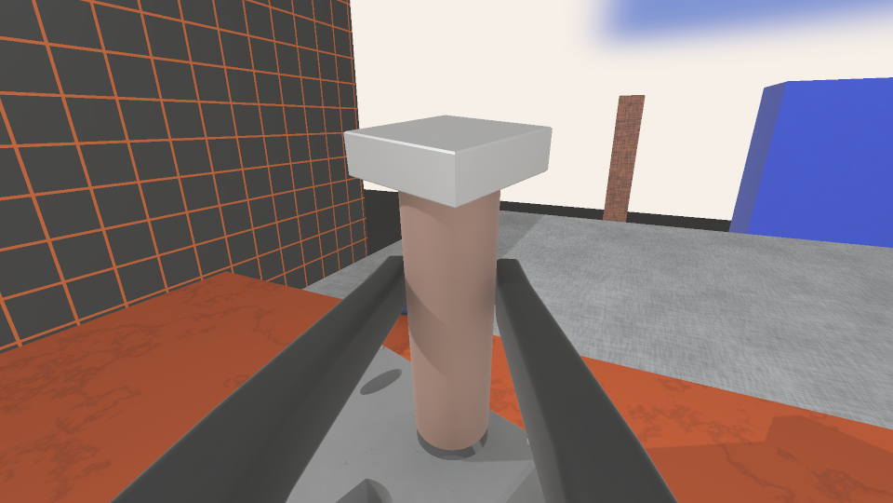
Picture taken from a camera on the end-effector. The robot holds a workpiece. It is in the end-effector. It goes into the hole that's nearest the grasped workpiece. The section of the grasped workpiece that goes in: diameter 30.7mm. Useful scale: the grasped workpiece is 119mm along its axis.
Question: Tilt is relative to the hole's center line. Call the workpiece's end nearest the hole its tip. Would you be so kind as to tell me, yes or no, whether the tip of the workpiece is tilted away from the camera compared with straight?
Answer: Yes

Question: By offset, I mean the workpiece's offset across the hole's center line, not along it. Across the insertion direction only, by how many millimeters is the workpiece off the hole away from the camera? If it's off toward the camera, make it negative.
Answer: -2.3 mm

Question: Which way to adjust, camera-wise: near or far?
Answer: Far.

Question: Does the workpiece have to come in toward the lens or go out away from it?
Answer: out
